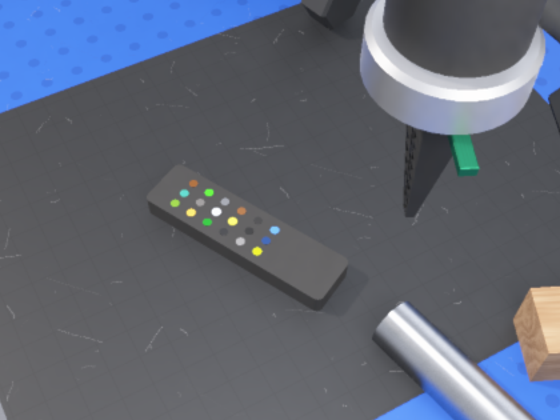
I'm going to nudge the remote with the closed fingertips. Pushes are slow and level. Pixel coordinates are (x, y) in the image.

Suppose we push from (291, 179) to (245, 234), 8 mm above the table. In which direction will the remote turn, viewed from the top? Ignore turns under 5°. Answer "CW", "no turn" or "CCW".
no turn
